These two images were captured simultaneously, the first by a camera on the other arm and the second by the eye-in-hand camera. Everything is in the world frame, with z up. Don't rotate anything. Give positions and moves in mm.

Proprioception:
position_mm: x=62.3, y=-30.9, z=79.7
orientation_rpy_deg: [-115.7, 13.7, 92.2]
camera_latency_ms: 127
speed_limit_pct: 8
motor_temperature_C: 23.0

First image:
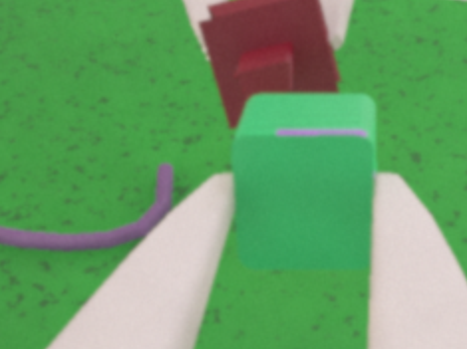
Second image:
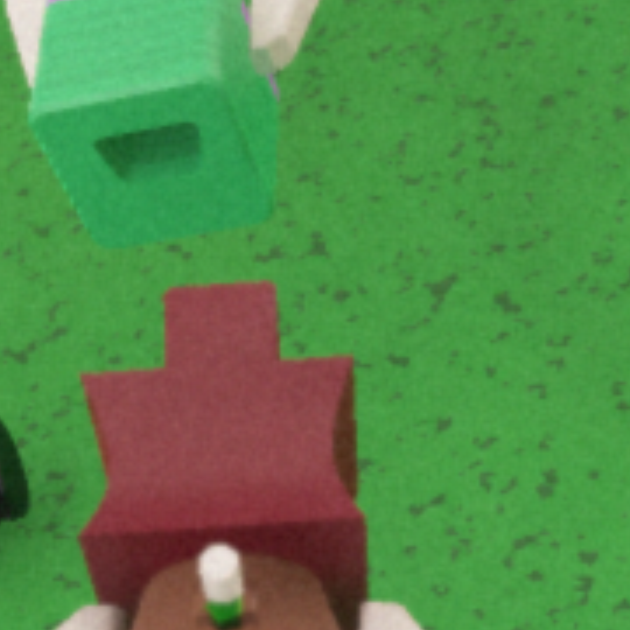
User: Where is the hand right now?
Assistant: x=62.3, y=-30.9, z=79.7
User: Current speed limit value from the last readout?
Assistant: 8%
